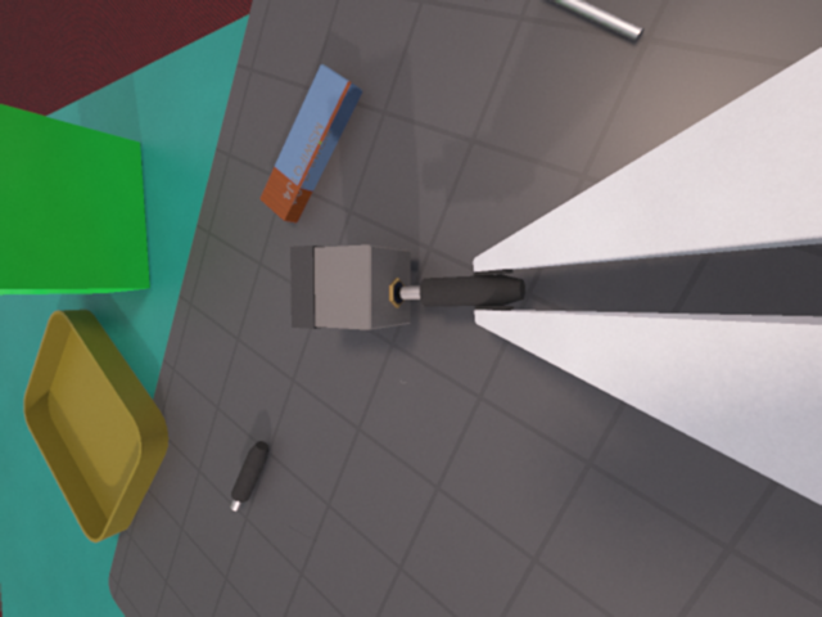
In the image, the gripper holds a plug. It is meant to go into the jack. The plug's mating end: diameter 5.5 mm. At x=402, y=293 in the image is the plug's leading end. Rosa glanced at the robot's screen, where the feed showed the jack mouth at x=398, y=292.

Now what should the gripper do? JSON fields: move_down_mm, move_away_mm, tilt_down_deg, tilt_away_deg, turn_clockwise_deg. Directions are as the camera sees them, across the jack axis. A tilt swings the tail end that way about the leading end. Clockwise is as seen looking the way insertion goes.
{"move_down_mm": -0.1, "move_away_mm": 1.2, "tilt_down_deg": 2, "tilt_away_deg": 0, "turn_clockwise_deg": 0}
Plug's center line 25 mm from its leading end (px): x=457, y=291
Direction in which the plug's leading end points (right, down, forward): [-0.87, 0.01, 0.49]
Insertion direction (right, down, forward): [-0.87, -0.03, 0.49]
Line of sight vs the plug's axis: 60°
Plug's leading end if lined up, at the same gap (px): x=404, y=292
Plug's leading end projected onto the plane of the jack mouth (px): x=397, y=293
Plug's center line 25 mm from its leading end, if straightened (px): x=457, y=293
